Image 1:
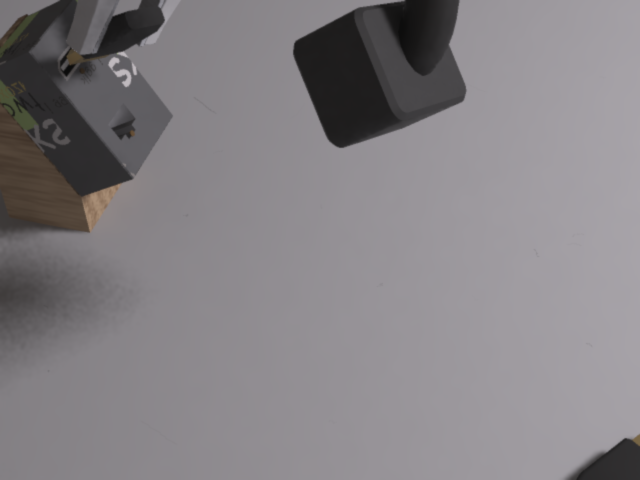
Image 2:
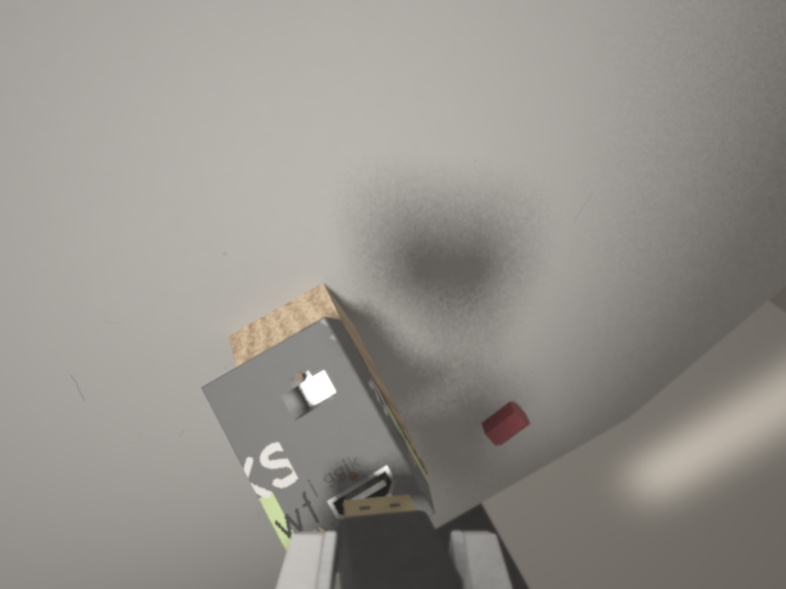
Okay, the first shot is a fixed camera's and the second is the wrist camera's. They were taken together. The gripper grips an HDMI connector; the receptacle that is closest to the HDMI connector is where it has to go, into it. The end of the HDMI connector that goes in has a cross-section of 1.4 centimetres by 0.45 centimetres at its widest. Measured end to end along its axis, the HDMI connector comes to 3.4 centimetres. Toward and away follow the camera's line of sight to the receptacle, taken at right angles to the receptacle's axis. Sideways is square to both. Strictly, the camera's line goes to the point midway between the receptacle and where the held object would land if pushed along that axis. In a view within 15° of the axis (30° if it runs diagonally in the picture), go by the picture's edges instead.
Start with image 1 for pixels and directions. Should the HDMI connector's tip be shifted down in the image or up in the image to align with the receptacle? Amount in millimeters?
Up, 0.6 mm
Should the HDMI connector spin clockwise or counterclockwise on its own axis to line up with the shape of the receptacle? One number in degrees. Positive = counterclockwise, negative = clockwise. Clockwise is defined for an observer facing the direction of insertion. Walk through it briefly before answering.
Across its tip, its midline runs from [82, 47] to [87, 61]
Matched to the receptacle, that would run from [79, 49] to [89, 59]
So it's rolled about 30° clockwise
Answer: 30
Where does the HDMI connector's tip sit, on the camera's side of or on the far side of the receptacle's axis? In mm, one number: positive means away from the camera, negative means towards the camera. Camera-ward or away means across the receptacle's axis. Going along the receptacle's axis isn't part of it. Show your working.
Image 1: tip at [84, 54], receptacle at [71, 58]
Image 2: tip at [376, 507], receptacle at [364, 496]
Let g be the gap along the axis, d the offset away from image 1's camera, and s the offset downward in image 1
s ≈ 0.6 mm
In image 1 it looks 4.2 mm out along the axis: 0.74 g + 0.68 d = 4.2
In image 2 it looks 3.1 mm across the axis (right is positive): -0.94 d - 0.34 s = 3.1
Solving: g = 8.9 mm, d = -3.5 mm
Answer: -3.5
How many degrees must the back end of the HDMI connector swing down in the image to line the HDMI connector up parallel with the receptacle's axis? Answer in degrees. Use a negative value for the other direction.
5
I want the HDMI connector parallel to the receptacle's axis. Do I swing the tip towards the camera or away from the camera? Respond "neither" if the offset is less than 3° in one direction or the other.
Towards
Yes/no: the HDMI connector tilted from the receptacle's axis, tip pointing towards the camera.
No
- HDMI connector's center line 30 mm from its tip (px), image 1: [138, 21]
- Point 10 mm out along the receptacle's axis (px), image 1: [93, 48]
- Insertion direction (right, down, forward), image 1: [-0.80, 0.21, 0.57]
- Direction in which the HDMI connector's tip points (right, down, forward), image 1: [-0.67, 0.22, 0.71]
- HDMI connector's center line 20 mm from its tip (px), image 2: [394, 568]
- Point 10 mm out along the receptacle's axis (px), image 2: [360, 516]
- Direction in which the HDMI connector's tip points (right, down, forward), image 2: [-0.19, 0.04, 0.98]
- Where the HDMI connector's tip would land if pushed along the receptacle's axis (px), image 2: [378, 490]
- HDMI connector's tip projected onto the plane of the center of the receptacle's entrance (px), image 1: [65, 63]
